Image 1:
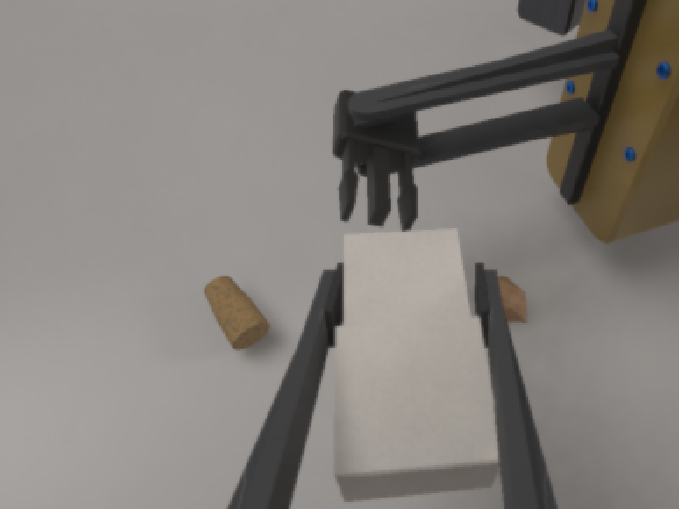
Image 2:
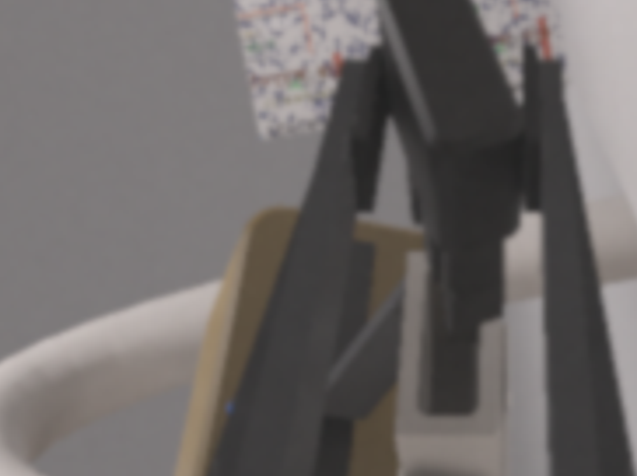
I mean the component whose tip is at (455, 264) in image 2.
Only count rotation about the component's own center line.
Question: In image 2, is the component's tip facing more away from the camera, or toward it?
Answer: Away
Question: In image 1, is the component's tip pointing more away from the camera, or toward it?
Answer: Toward
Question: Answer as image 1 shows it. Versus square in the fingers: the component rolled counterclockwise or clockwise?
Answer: Clockwise
